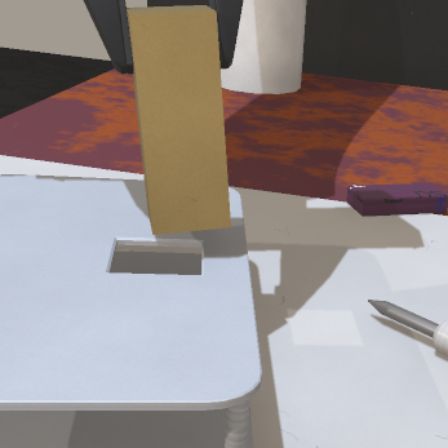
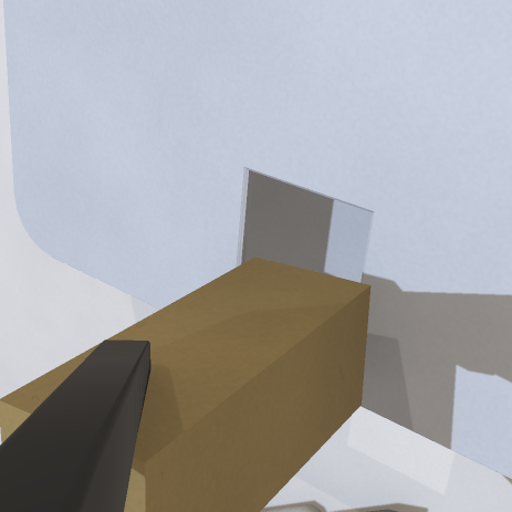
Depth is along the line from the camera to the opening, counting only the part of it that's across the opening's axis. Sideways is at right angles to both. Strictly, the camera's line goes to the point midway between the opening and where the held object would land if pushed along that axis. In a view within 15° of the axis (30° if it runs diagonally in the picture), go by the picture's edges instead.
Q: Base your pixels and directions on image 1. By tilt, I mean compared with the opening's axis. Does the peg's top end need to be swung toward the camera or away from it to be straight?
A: The top end needs to be swung toward the camera.
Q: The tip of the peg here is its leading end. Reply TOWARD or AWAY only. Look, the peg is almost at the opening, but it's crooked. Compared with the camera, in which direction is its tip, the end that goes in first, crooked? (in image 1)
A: TOWARD
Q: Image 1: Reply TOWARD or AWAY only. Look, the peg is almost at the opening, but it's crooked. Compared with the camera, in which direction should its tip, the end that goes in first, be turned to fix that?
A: AWAY
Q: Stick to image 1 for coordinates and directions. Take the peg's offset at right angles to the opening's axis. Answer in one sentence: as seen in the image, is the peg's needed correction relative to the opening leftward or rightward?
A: Its needed correction is leftward.
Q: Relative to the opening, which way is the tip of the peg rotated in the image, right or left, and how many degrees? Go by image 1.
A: Right, 5.8 degrees
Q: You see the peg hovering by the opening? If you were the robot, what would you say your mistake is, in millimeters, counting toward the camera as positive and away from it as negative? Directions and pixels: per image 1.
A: -8 mm
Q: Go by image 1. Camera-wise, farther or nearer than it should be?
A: Farther
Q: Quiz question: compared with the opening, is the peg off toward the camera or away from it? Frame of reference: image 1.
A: Away from it
